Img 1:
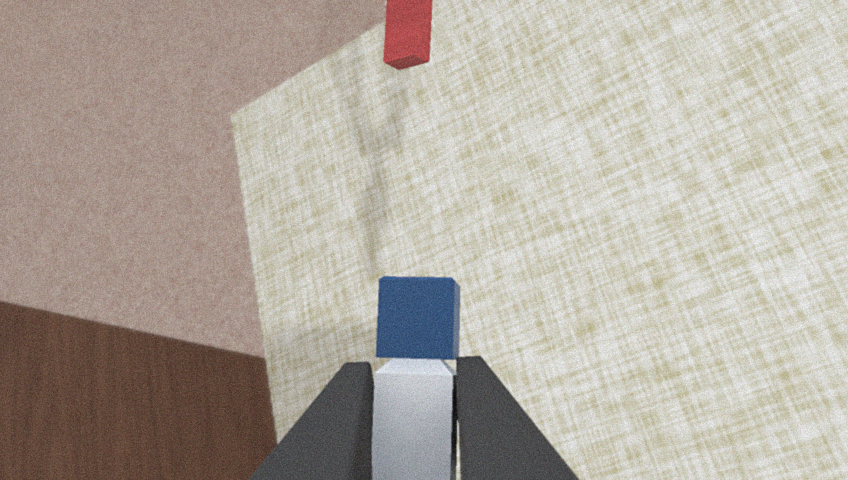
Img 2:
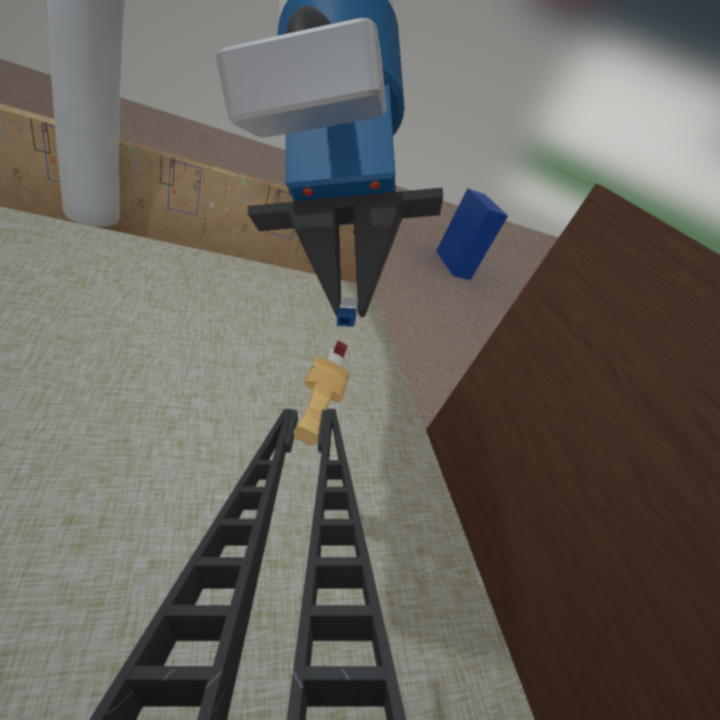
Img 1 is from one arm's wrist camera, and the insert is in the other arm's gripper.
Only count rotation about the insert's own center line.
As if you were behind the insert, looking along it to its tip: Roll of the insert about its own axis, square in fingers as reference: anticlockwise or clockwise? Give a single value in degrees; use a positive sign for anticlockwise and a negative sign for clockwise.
-29
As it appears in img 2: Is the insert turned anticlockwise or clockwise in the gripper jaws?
Clockwise
